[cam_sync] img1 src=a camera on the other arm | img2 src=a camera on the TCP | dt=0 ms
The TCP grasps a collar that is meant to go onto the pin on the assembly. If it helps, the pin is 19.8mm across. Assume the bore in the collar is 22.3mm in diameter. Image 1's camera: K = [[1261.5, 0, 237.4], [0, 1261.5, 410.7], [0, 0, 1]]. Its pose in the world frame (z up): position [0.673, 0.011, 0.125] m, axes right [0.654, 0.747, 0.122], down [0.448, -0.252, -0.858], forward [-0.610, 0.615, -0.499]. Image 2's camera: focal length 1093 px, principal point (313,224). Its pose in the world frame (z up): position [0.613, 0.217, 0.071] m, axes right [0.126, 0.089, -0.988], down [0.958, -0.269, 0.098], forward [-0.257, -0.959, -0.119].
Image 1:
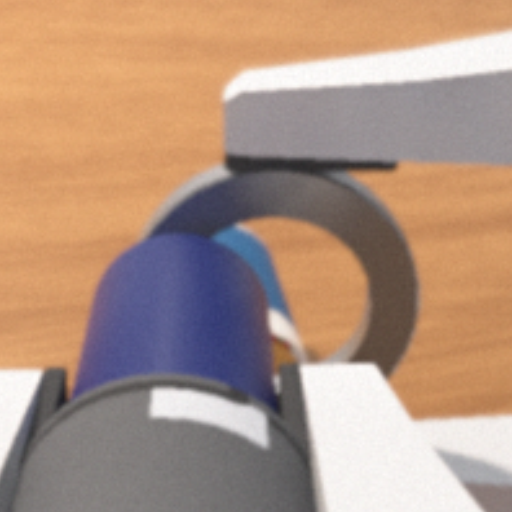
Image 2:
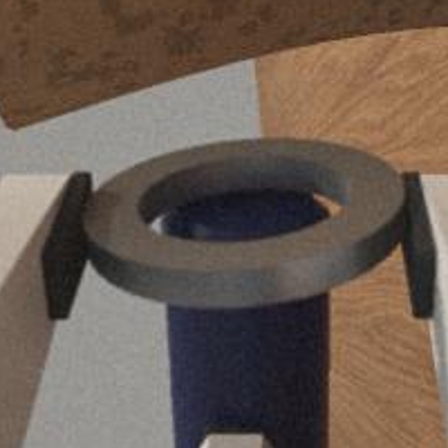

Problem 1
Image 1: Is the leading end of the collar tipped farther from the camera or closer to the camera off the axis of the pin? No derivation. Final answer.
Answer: farther

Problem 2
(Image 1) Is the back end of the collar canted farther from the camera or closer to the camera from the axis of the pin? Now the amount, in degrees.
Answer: 4° closer

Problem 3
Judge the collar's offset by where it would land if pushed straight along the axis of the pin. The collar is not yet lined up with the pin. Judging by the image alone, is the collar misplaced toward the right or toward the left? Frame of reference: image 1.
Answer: Toward the right

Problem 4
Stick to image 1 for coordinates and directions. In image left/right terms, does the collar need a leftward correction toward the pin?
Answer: Yes

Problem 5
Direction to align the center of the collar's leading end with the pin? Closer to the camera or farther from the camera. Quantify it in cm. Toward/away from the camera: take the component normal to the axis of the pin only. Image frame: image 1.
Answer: 0.05 cm closer

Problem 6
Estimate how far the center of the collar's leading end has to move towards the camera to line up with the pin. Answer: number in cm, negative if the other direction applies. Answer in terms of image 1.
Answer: 0.05
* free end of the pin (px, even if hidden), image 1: (181,311)
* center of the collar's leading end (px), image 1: (272,309)
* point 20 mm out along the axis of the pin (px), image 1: (185,248)
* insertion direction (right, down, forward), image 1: [0.01, 0.47, -0.88]
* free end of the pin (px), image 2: (246,202)
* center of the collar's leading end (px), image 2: (247,230)
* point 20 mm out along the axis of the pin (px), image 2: (242,32)
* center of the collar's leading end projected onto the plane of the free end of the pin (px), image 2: (247,241)
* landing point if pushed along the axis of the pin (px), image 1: (273,314)

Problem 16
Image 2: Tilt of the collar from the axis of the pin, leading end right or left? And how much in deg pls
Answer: 4° right

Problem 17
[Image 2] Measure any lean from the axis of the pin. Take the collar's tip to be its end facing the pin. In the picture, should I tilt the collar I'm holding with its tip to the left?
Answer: Yes
